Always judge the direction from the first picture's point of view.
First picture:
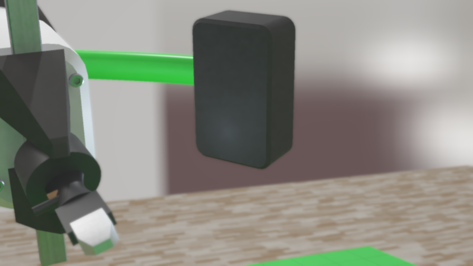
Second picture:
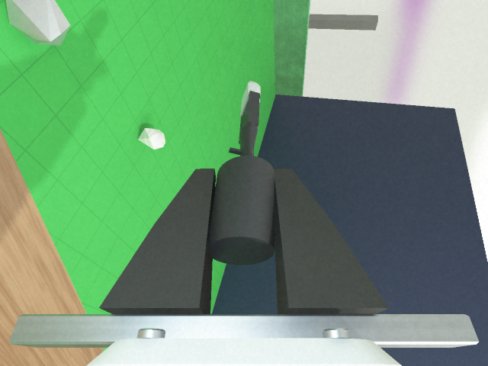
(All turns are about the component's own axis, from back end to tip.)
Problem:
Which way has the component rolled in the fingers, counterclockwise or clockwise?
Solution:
counterclockwise
